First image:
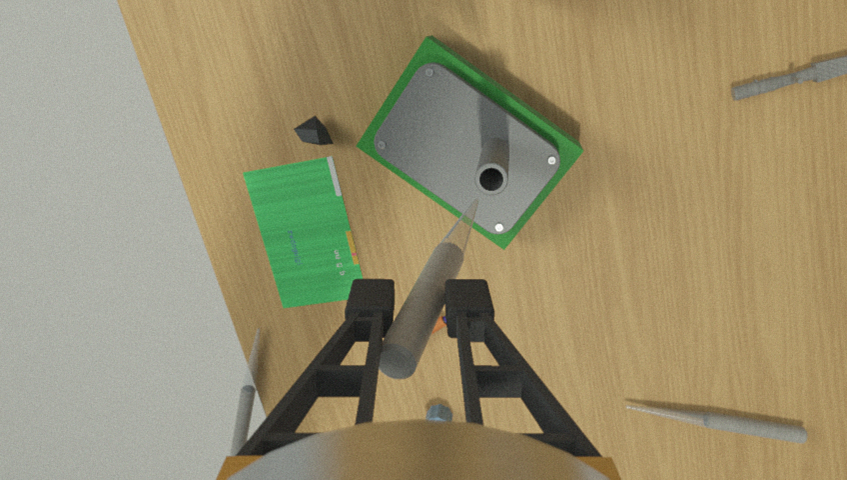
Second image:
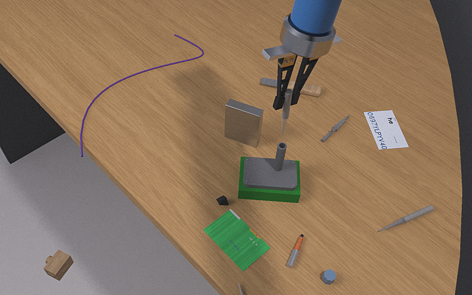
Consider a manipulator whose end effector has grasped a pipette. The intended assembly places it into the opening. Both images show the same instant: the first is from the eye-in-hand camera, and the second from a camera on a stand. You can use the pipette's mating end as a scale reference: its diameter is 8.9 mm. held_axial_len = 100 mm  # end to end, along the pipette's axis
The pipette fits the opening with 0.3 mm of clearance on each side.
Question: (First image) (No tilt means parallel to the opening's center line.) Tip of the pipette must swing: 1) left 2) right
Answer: 1
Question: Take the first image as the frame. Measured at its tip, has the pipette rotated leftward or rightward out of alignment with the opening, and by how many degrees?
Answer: Rightward, 7°
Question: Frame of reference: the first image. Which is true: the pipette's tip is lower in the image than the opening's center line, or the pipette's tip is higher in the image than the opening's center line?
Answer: lower
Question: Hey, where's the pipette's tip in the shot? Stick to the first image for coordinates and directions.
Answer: [476, 201]
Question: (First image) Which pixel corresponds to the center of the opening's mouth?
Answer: [491, 179]
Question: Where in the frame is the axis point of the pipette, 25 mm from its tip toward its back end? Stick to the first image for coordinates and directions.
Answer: [462, 228]
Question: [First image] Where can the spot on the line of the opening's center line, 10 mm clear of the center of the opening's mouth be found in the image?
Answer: [490, 185]
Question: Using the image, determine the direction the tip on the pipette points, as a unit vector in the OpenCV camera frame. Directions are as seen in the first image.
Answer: [0.25, -0.41, 0.88]
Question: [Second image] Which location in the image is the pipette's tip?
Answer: [282, 134]
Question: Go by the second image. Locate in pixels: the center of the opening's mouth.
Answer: [282, 145]
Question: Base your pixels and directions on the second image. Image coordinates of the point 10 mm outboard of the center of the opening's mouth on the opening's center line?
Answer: [283, 141]
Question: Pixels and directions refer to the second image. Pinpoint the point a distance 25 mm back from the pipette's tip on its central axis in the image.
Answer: [283, 125]
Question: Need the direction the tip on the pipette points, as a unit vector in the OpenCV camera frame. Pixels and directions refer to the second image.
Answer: [0.01, 0.51, 0.86]
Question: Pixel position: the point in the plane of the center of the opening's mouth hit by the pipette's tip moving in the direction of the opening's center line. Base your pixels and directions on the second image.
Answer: [280, 147]
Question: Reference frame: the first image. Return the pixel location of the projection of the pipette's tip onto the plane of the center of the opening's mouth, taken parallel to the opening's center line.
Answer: [480, 181]
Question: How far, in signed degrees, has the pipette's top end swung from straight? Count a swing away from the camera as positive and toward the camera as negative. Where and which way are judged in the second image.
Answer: -8°
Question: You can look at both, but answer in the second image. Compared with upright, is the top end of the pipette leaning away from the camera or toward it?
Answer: toward
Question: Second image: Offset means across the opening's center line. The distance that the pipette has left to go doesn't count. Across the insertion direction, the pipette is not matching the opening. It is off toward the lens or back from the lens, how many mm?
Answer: Toward the lens, 4 mm.
